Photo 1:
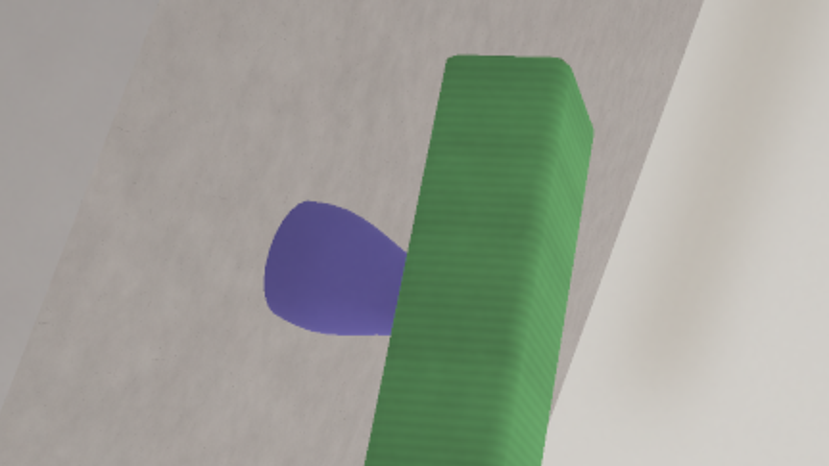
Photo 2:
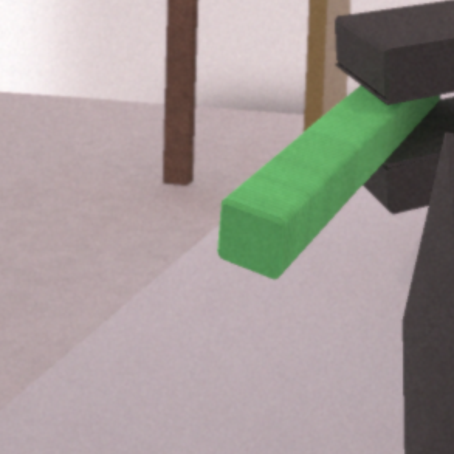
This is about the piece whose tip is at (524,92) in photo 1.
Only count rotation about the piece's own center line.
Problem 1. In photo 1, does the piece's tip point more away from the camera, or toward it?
Away

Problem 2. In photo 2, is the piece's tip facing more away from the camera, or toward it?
Toward

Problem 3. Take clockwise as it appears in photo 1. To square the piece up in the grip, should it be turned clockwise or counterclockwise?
Clockwise

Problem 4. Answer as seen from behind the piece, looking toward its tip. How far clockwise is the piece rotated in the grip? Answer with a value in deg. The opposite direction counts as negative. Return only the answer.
-10

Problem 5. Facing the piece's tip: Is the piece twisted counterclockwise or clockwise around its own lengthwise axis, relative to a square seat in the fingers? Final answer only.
Clockwise
